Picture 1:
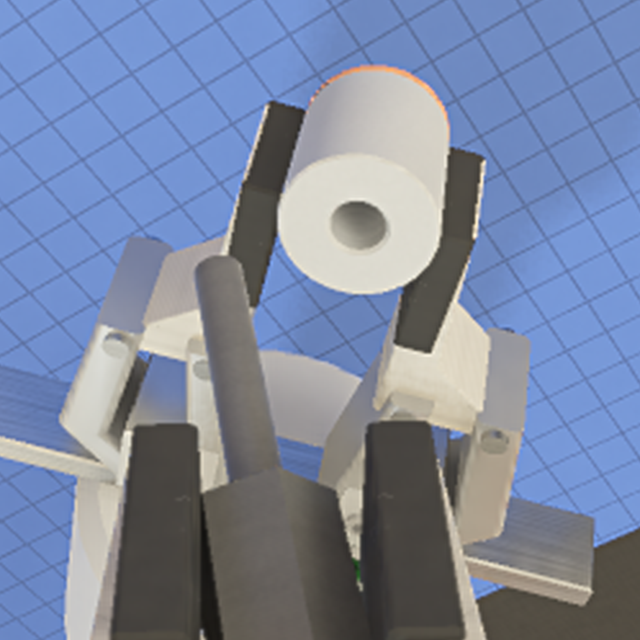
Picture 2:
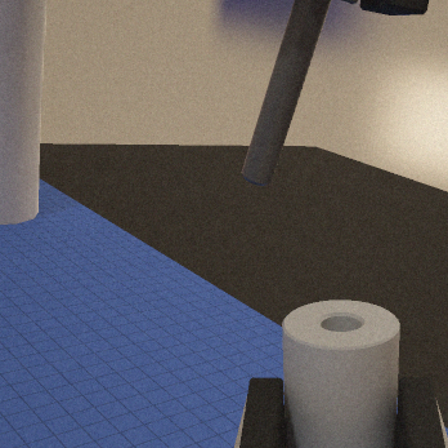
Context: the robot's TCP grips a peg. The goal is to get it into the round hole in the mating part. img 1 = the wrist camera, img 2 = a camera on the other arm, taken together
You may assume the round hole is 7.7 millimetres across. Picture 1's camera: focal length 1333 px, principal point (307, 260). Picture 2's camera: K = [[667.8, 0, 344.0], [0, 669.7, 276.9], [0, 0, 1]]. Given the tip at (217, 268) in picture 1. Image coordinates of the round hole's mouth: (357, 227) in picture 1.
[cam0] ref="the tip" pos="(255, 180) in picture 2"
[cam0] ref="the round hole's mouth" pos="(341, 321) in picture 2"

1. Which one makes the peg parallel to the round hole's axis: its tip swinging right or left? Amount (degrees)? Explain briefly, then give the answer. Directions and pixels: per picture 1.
Tip at (217, 268)
30 mm back along its center line: (256, 479)
If it were straight, that would be at (158, 441)
The difference has a component of 104.0 px right
At about 10.29 px/mm, that's 104.0 / 10.29 = 10.1 mm
Its back end leans asin(10.1 / 30) = 20° that way, so its tip points left
Final answer: 20 degrees right
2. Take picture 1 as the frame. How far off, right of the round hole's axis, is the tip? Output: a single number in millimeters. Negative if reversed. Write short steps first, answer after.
Tip at (217, 268), round hole at (357, 227)
Gap along the axis ≈ 25.1 mm
Pushed straight in, it lands at (253, 161)
Its miss has a component of 117.9 px left
Scale that way ≈ 7.62 px/mm
Offset = 117.9 / 7.62 = 15.5 mm
Final answer: -15.5
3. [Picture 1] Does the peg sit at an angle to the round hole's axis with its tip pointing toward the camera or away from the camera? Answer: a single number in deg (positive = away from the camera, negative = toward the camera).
-7
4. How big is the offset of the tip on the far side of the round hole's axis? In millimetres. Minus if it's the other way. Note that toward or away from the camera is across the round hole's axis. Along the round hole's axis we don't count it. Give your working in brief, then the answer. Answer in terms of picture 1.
Picture 1: tip at (217, 268), round hole at (357, 227)
Picture 2: tip at (255, 180), round hole at (341, 321)
Let g be the gap along the axis, d the offset away from picture 1's camera, and s the offset to the right in picture 1
s ≈ -15.5 mm
In picture 1 it looks 7.5 mm out along the axis: 0.54 g + 0.84 d + 0.07 s = 7.5
In picture 2 it looks 25.2 mm out along the axis: 0.91 g - 0.41 d = 25.2
Solving: g = 25.0 mm, d = -5.9 mm
Final answer: -5.9
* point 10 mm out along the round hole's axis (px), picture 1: (349, 269)
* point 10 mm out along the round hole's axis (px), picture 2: (341, 270)
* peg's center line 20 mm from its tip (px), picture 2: (289, 72)
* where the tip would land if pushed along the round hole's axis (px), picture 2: (260, 309)
